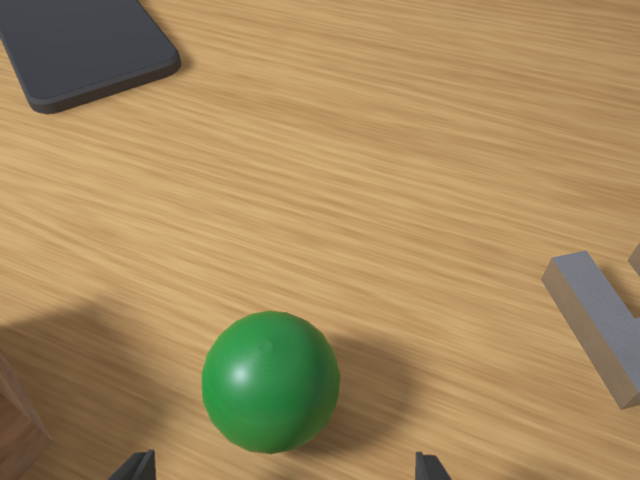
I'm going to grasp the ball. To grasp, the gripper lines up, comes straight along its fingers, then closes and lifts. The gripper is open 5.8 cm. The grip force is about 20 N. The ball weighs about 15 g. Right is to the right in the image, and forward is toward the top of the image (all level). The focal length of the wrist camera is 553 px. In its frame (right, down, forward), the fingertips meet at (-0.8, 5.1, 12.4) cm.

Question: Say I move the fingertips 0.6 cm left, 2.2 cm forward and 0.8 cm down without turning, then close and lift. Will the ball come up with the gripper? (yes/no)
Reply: yes

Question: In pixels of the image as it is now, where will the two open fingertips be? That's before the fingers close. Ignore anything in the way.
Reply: (157, 389) and (379, 390)

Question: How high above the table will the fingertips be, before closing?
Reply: 2.0 cm

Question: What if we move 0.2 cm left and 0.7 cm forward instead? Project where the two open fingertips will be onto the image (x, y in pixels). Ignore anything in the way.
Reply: (151, 433) and (401, 435)

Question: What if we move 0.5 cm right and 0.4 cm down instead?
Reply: (184, 472) and (436, 474)

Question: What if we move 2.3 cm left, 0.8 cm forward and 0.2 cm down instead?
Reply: (67, 435) and (312, 437)

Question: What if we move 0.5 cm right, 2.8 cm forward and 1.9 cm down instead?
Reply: (208, 385) and (414, 386)
